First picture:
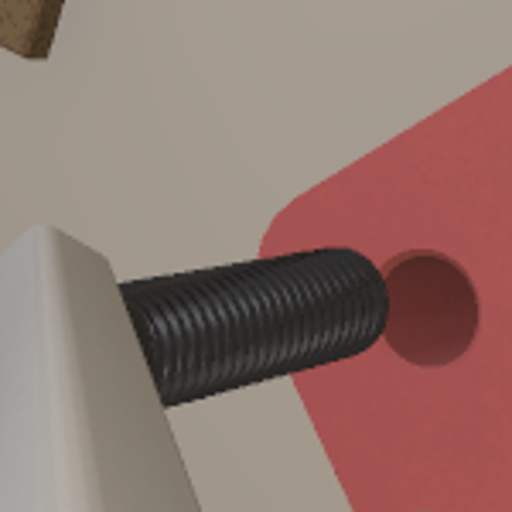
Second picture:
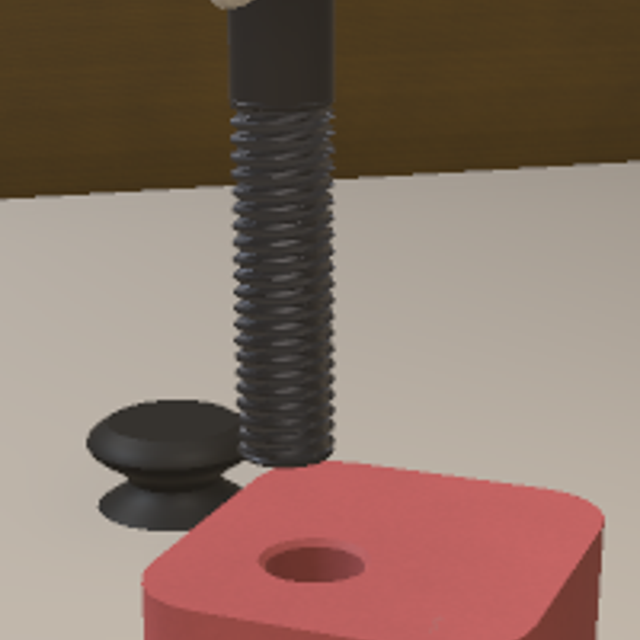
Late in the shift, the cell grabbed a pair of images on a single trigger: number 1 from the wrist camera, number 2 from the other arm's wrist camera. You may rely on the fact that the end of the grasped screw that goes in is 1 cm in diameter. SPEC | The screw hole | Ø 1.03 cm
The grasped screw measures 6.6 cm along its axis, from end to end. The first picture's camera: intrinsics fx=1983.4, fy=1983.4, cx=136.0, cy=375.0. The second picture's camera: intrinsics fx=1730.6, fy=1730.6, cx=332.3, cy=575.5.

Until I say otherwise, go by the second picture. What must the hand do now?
Shift the grasped screw 2.8 mm right and 0.6 mm toward the camera. Then push it straight in.
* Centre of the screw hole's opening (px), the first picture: (423, 312)
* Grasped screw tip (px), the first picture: (341, 301)
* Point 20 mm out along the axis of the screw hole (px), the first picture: (309, 341)
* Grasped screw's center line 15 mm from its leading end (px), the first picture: (247, 322)
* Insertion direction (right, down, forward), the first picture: [0.59, -0.14, 0.80]
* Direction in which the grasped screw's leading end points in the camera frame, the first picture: [0.59, -0.14, 0.80]
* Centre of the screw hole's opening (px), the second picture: (314, 559)
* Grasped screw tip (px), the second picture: (286, 452)
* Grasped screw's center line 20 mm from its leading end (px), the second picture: (283, 255)
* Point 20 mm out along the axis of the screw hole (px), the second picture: (314, 372)
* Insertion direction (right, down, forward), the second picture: [0.00, 0.91, 0.40]
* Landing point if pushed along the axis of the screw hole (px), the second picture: (287, 557)
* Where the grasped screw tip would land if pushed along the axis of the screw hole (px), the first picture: (404, 287)
